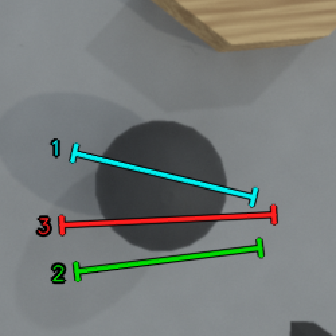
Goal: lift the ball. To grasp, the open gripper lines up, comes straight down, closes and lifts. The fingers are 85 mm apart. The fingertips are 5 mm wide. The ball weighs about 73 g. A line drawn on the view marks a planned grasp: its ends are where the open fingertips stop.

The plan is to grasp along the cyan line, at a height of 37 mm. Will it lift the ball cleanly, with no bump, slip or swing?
Yes
